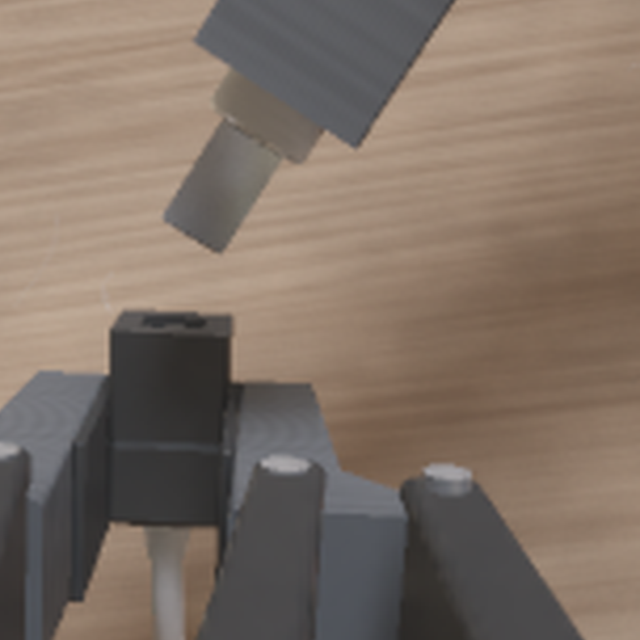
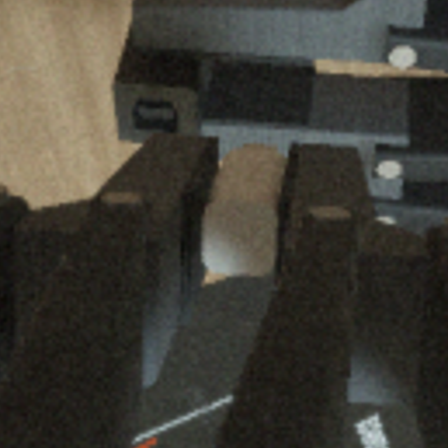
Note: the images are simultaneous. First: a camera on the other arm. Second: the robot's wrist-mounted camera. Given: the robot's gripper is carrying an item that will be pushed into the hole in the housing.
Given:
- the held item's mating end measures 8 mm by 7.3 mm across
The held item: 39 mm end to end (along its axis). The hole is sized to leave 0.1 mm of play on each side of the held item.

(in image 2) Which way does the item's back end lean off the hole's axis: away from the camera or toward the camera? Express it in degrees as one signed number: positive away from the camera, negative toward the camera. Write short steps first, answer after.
If it were straight, the item would be seen about 45° from end-on
It's seen about 15° from end-on
Its back end leans 45 - 15 = 30° toward the camera, so its tip points away from the camera
=> -30
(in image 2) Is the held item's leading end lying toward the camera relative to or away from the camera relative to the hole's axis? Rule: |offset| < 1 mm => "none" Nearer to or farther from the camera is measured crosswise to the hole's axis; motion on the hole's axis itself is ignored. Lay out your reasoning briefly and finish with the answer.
Image 2: tip at [260, 165], hole at [155, 115]
Image 1: tip at [192, 233], hole at [174, 322]
Let g be the gap along the axis, d the offset away from image 2's camera, and s the offset to the right in image 2
s ≈ 19.3 mm
In image 2 it looks 3.5 mm out along the axis: 0.69 g + 0.72 d - 0.05 s = 3.5
In image 1 it looks 9.3 mm out along the axis: 0.98 g + 0.04 d - 0.18 s = 9.3
Solving: g = 13.3 mm, d = -6.5 mm
=> toward
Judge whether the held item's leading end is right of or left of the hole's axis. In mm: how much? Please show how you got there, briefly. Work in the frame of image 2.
Tip at [260, 165], hole at [155, 115]
Gap along the axis ≈ 13.2 mm
Pushed straight in, it lands at [268, 112]
Its miss has a component of 109.5 px right
Scale that way ≈ 5.67 px/mm
Offset = 109.5 / 5.67 = 19.3 mm
=> right, 19.3 mm
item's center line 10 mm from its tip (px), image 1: [244, 151]
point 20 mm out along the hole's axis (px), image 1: [179, 154]
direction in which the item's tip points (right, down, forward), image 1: [-0.54, 0.81, 0.25]
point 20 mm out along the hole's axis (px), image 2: [135, 196]
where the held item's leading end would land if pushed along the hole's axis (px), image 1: [188, 357]
